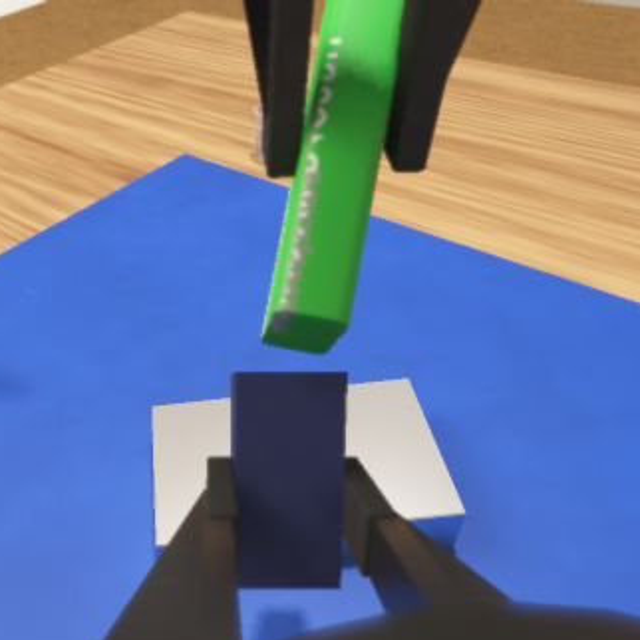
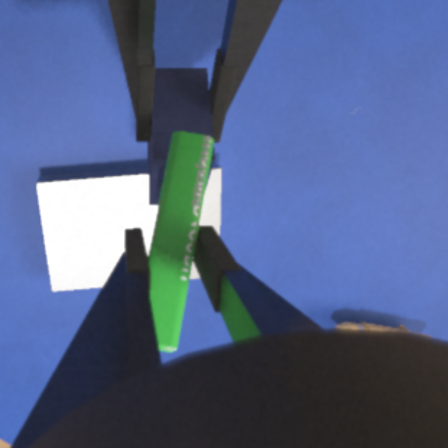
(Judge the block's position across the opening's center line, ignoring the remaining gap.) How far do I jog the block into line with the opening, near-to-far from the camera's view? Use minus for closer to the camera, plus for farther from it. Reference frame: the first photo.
+27.4 mm
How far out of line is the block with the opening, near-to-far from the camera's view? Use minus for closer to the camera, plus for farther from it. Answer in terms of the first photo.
-27.4 mm
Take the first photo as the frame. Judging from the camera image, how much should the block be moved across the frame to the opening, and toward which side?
3.5 mm toward the left
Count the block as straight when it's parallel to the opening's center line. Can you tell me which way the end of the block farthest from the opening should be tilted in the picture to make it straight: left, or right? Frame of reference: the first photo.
Left
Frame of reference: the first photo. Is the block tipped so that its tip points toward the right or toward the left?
Its tip points toward the left.
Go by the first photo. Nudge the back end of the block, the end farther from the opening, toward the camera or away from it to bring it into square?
Toward the camera
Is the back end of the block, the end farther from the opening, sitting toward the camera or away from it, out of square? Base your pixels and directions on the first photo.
Away from it
